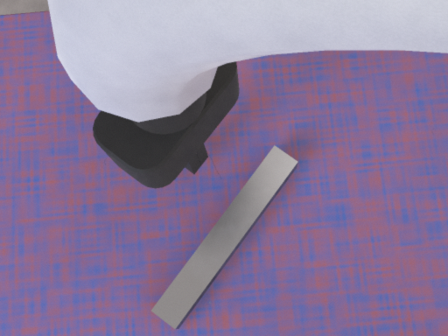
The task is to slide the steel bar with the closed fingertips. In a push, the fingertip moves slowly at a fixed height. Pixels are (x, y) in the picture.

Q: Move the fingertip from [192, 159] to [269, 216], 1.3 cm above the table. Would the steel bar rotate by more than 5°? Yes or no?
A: Yes

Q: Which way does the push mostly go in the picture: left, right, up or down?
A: right
